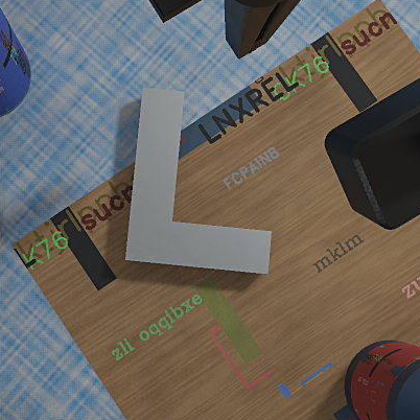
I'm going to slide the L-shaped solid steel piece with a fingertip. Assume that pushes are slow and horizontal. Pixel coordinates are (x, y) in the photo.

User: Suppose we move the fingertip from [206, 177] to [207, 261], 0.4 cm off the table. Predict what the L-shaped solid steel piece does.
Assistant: It slides, and turns clockwise by about 15° (seen from above).
